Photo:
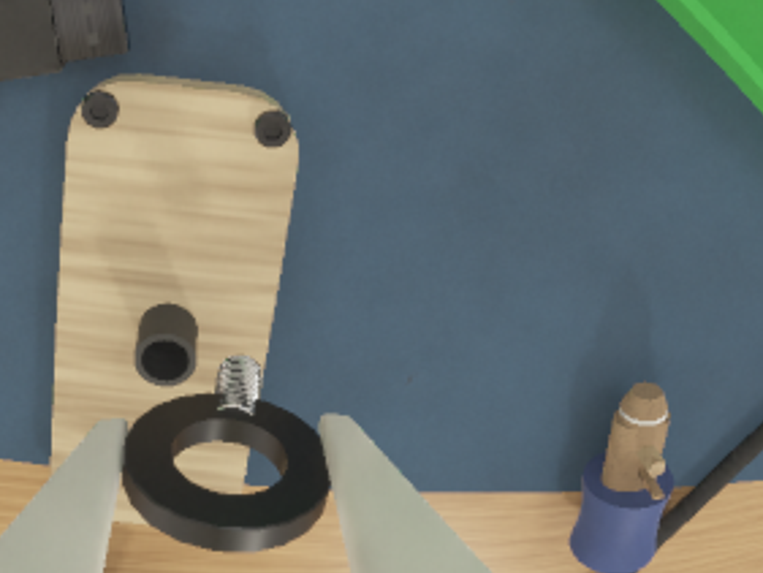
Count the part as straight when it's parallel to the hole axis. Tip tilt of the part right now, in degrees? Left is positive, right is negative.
-6°
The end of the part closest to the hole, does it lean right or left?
It leans right.
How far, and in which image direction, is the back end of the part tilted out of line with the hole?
6° to the left
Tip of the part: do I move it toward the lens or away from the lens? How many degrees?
Away from the lens, 2°
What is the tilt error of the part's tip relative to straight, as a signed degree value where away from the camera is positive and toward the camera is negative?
-2°
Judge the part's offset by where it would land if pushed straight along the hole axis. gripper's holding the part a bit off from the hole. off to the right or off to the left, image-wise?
to the right
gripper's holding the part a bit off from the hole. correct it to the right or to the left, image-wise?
to the left
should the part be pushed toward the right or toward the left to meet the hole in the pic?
toward the left
